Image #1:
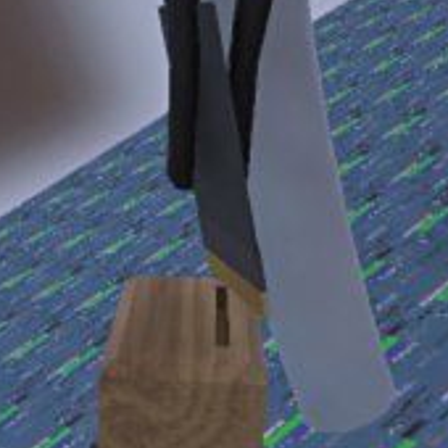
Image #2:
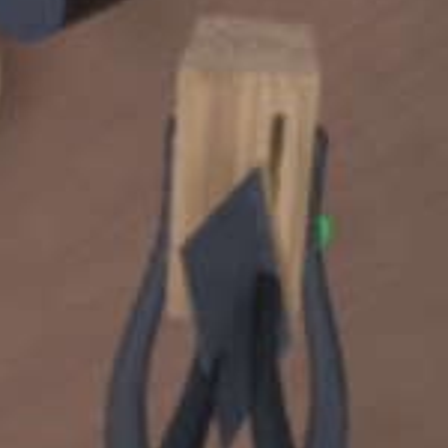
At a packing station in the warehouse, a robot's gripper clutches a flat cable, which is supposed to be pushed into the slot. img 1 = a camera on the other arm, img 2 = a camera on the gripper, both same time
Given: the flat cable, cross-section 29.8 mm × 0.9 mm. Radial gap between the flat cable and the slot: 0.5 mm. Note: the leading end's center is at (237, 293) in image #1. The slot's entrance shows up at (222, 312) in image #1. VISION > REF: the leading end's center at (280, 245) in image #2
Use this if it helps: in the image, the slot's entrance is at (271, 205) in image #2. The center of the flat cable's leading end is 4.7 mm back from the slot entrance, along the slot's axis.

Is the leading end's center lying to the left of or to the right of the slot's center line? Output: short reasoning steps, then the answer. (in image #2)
Leading end at (280, 245), slot at (271, 205)
Gap along the axis ≈ 4.7 mm
Pushed straight in, it lands at (280, 235)
Its miss has a component of 9.3 px right
Scale that way ≈ 6.08 px/mm
Offset = 9.3 / 6.08 = 1.5 mm
Final answer: Right
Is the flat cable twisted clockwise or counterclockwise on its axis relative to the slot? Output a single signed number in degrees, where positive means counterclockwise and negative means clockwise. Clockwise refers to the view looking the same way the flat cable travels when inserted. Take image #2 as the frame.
+15
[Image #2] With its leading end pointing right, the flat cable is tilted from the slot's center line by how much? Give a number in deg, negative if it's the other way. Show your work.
Leading end at (280, 245)
30 mm back along its center line: (224, 323)
If it were straight, that would be at (279, 327)
The difference has a component of 55.0 px left
At about 7.3 px/mm, that's 55.0 / 7.3 = 7.5 mm
Its back end leans asin(7.5 / 30) = 14° that way, so its leading end points right
Final answer: +14
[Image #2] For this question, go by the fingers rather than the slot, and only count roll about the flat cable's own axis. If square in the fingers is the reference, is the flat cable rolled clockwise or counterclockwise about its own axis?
Counterclockwise
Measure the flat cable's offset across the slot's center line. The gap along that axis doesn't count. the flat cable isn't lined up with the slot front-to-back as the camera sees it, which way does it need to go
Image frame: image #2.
forward, toward the camera
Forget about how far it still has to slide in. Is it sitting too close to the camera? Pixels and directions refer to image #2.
No
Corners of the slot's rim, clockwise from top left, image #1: (215, 284), (227, 285), (230, 346), (216, 345)
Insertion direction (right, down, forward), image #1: [-0.04, 0.91, 0.41]
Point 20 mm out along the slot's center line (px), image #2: (270, 251)
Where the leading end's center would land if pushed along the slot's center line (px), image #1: (235, 323)
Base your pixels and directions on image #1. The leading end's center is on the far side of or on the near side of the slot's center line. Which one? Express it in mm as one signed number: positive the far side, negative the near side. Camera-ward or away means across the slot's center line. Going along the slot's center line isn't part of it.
-5.1
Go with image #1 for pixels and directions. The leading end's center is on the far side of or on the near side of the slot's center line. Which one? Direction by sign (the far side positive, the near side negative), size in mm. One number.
-5.1
